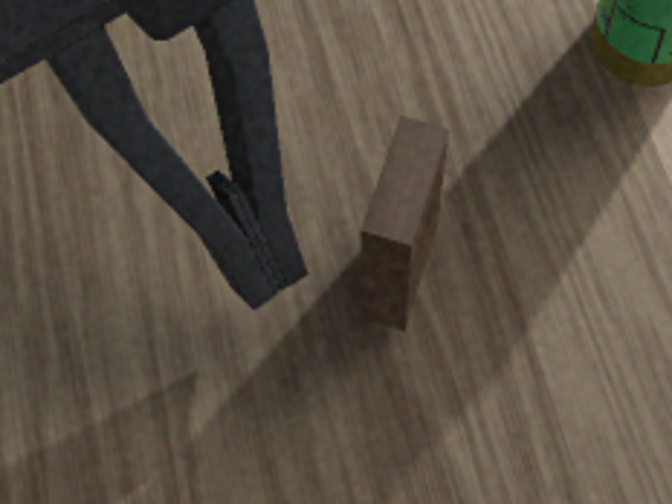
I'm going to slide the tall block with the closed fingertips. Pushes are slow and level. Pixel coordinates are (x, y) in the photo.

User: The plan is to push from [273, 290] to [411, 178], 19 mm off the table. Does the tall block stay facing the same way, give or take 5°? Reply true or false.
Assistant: false
